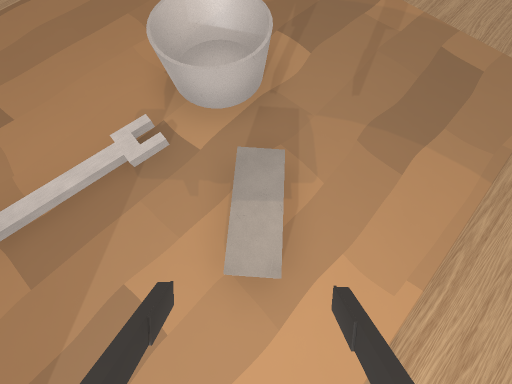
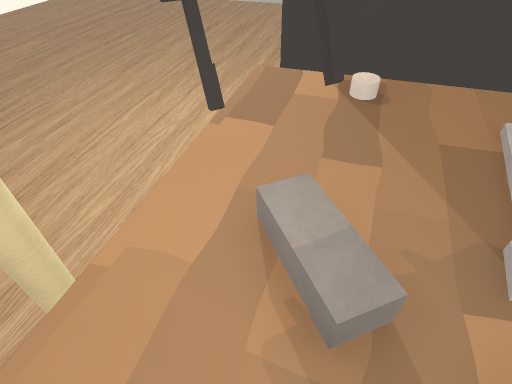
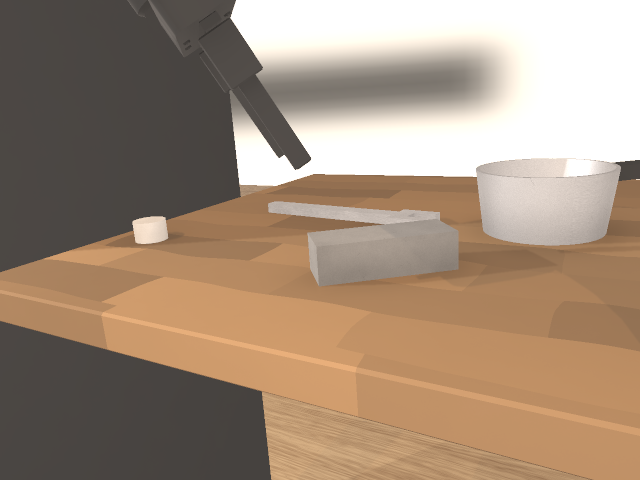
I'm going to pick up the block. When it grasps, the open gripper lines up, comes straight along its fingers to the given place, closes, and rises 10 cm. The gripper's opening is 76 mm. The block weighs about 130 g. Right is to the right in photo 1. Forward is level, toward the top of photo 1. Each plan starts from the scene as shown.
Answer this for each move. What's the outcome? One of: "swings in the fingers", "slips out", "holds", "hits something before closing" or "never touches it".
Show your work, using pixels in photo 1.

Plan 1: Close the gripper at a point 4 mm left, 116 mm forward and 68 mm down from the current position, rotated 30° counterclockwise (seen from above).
Open fingertips: (212, 171) and (284, 136)
Their height above the table: 25 mm
Way in: clear.
The fingers overlap it by 10 mm from their tips.
They meet a corner or a slope.
That's too steep for friction to hold.
Answer: slips out

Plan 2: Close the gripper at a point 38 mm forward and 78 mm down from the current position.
Open fingertips: (208, 239) and (298, 241)
Their height above the table: 16 mm
Way in: clear.
The fingers overlap it by 21 mm from their tips.
Width at the pads: 43 mm
Once gripped, the pads press on it head-on.
Weight: about 130 g
Center of mass: (256, 210)
The pads can hold that.
Answer: holds
